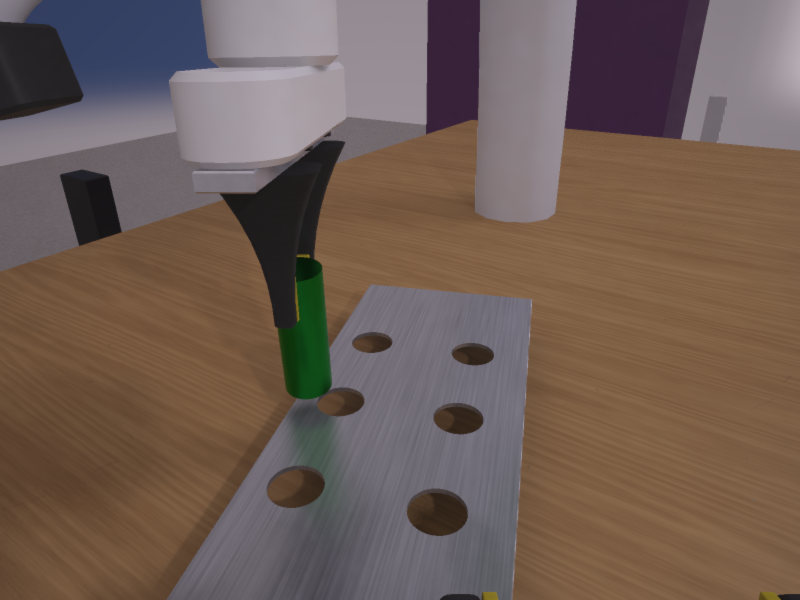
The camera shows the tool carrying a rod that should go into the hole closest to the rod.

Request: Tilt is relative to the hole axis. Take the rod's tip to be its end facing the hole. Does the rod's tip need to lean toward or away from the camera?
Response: It needs to lean toward the camera.
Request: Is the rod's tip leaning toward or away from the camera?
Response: It's leaning away from the camera.
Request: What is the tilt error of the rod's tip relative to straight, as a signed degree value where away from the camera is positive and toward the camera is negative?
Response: +5°
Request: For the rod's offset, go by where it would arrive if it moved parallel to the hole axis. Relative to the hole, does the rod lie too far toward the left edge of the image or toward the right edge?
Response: It lies too far toward the left edge.
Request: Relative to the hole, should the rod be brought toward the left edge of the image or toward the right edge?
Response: It should be brought toward the right edge.
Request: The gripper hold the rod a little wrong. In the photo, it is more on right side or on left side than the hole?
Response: Left side
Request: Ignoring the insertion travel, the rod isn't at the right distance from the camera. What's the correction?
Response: Bring it closer to the camera.
